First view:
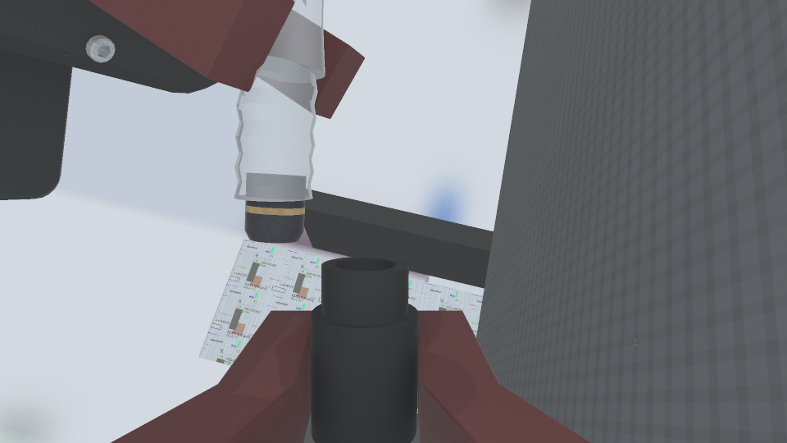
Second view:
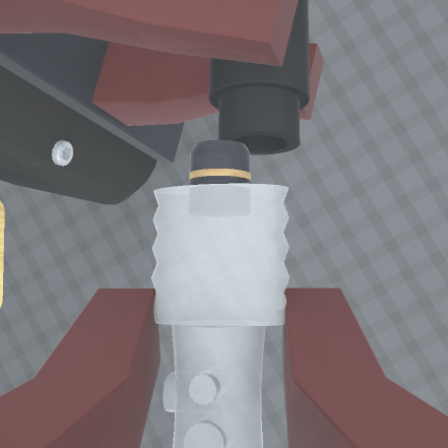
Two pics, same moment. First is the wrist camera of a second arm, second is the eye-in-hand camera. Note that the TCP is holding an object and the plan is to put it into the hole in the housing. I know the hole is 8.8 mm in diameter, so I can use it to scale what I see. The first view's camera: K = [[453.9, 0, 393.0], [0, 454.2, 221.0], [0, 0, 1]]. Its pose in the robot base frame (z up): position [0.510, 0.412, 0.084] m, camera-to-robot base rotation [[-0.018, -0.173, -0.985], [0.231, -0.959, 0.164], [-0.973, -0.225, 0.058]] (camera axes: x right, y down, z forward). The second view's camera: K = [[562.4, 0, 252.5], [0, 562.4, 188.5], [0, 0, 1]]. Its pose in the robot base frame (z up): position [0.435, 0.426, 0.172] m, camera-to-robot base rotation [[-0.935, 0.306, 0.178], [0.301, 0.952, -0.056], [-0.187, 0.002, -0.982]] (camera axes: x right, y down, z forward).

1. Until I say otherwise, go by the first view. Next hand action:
Swing the object's back end 3 degrees left, pivoting on its tip. Move the object 12.3 mm right. Then push it straight in.
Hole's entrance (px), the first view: (365, 264)
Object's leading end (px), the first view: (274, 239)
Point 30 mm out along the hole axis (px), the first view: (367, 40)
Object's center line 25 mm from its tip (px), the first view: (281, 46)
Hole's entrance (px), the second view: (258, 144)
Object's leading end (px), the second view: (220, 146)
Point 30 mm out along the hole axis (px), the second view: (257, 354)
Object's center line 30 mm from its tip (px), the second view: (218, 392)
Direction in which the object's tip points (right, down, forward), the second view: [0.00, -0.99, 0.16]
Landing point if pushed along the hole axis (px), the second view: (220, 119)
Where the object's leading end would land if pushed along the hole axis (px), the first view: (274, 265)
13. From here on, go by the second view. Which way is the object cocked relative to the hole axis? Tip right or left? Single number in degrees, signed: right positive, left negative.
-1
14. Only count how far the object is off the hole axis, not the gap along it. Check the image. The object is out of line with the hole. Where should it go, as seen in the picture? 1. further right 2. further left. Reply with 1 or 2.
1
